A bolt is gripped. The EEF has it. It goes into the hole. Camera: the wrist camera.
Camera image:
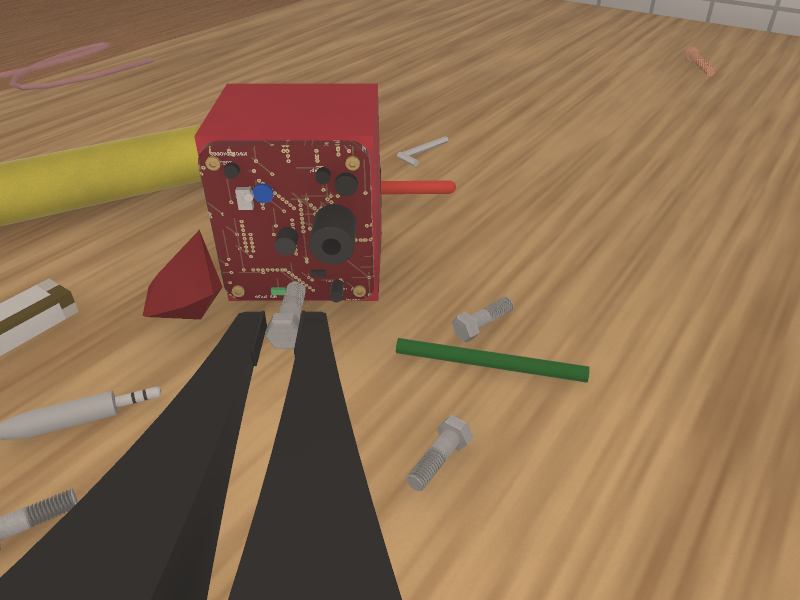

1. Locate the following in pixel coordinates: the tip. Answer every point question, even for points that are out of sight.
(296, 289)

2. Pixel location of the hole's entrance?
(331, 246)

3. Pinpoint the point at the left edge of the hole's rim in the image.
(321, 244)

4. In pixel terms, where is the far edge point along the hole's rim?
(329, 254)

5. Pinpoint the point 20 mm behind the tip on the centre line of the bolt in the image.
(285, 326)

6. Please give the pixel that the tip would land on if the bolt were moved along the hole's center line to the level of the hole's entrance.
(305, 248)

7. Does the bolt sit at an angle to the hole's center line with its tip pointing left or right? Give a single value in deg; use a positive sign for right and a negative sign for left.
1

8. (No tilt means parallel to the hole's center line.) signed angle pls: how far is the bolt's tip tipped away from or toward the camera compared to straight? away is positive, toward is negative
+6°

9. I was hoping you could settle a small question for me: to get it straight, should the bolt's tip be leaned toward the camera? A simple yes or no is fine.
Yes

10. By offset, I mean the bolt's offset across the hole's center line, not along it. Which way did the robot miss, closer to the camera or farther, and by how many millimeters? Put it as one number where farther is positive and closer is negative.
+3 mm

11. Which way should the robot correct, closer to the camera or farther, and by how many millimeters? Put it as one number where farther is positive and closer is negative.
-3 mm
